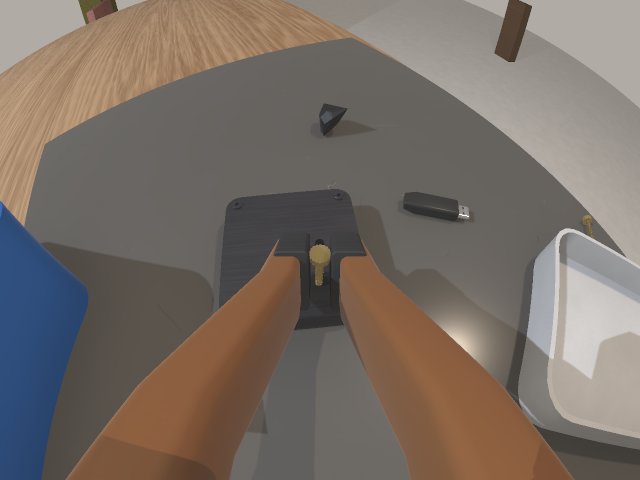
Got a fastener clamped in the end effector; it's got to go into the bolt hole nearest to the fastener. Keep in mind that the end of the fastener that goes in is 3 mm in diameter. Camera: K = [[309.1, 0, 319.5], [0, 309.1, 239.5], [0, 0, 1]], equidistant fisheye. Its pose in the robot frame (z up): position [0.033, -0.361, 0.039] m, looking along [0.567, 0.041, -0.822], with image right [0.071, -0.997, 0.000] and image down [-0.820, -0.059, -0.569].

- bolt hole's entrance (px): (324, 281)
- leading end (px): (318, 282)
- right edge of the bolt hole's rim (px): (329, 281)
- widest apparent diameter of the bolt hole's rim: 11 px
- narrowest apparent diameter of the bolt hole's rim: 10 px
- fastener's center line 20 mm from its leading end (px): (320, 254)
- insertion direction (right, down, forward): [0.00, 0.57, 0.82]
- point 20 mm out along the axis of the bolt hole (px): (325, 253)
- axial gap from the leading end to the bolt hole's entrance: 1.6 mm
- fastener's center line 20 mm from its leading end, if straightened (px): (318, 254)
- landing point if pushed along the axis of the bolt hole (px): (318, 284)
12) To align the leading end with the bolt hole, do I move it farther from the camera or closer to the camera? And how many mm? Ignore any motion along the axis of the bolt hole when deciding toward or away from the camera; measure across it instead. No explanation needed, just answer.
farther, 1.4 mm
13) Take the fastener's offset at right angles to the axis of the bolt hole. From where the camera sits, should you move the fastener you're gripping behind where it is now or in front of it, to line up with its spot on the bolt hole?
Behind
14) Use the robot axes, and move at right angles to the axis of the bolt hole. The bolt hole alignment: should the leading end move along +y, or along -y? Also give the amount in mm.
-y, 2.2 mm
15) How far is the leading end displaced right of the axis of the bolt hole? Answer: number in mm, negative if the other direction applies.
-2.3
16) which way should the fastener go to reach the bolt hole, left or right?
right
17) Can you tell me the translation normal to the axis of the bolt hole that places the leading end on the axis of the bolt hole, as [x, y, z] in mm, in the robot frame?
[1.5, -2.2, 0.0]
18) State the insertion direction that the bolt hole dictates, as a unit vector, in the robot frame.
[0.00, 0.00, -1.00]
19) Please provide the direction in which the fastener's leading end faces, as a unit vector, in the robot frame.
[0.00, 0.03, -1.00]
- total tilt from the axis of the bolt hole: 2°
